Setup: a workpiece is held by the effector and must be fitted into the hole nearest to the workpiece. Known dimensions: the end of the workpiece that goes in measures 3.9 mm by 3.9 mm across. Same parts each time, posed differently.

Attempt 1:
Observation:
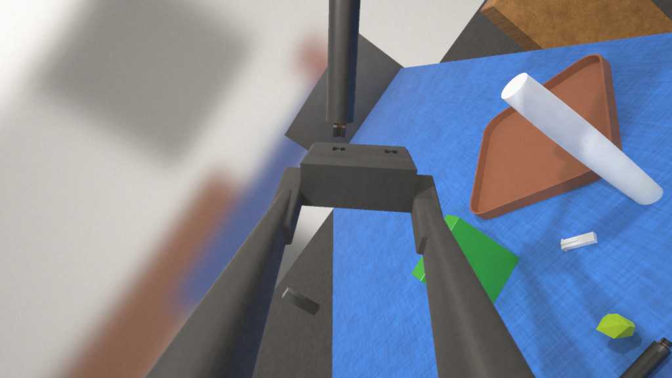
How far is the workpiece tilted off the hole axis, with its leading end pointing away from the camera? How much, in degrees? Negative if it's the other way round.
0

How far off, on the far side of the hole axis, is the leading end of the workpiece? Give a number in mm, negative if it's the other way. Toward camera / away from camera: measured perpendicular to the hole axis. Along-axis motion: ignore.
0.0

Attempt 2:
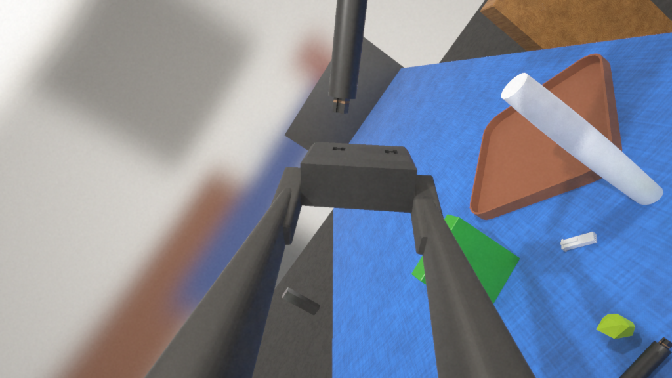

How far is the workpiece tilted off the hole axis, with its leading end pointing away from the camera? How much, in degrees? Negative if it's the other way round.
-1

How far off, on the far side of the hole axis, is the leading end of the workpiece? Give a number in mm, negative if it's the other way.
1.9

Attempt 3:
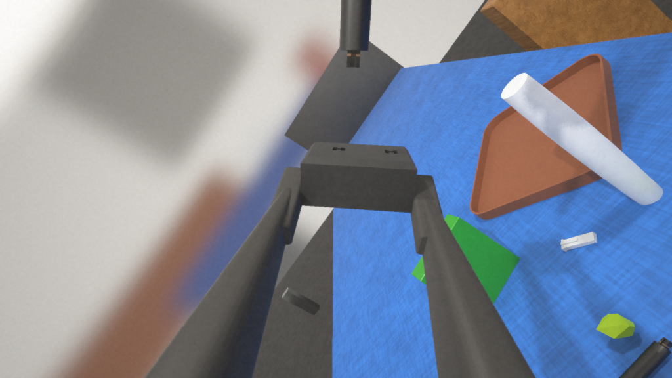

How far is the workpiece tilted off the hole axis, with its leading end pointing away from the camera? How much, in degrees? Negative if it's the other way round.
0

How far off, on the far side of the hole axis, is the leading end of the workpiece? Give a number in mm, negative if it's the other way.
3.2
